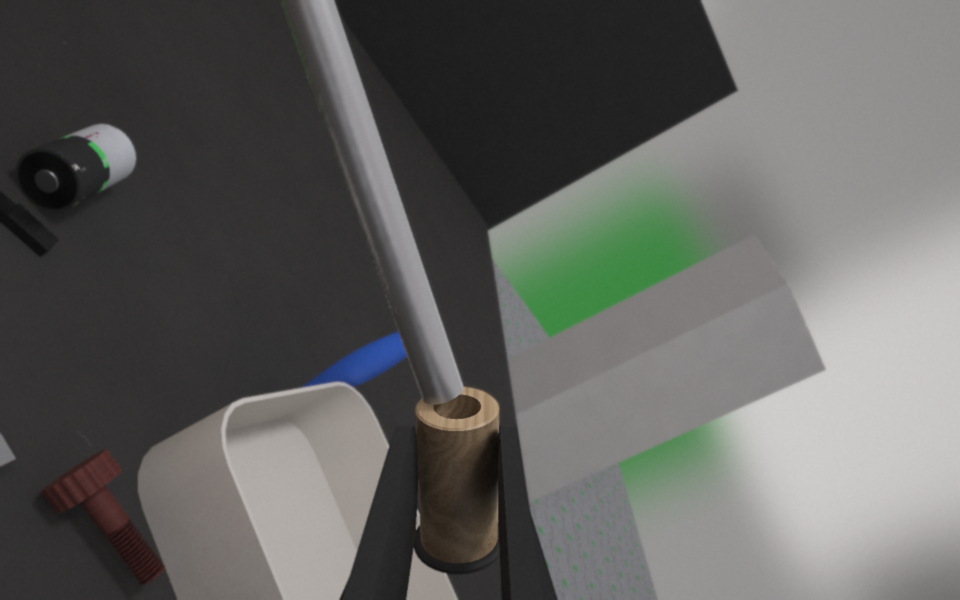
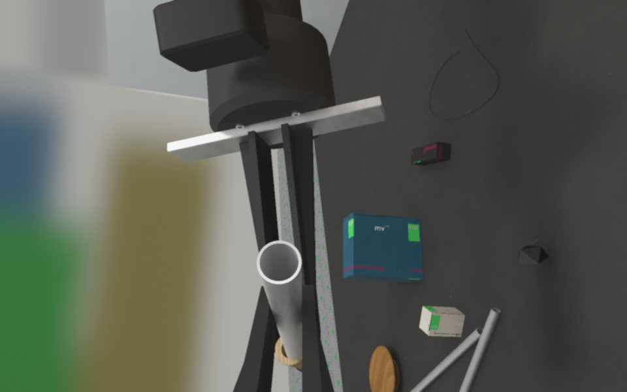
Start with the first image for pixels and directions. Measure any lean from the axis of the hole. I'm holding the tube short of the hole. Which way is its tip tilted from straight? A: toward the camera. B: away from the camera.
A

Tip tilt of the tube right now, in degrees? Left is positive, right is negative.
-16.1°

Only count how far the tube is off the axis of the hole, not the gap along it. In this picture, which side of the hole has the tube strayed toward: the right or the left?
It has strayed toward the left.

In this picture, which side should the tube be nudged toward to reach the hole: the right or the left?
It should be nudged toward the right.

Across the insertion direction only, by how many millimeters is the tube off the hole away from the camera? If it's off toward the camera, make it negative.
+2.3 mm
